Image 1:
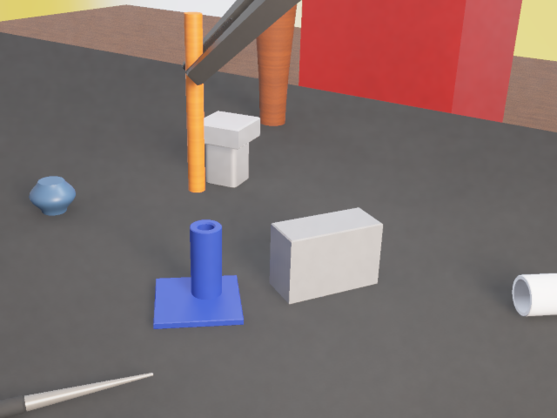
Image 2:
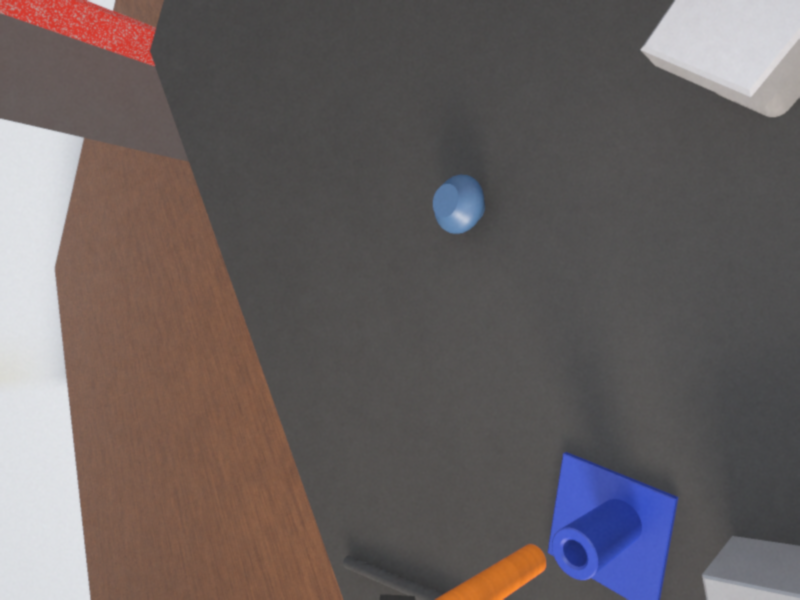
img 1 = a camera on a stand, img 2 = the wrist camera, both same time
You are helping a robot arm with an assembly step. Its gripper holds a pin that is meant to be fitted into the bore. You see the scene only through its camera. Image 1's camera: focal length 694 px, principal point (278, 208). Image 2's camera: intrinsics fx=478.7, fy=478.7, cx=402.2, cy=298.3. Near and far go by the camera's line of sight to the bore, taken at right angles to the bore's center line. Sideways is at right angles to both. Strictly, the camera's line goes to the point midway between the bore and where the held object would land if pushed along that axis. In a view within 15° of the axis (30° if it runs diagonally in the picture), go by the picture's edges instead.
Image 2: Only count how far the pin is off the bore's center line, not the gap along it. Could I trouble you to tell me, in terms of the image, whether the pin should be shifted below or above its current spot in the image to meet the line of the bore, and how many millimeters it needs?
Below, 4 mm

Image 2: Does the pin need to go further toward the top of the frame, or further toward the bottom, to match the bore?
Further toward the bottom
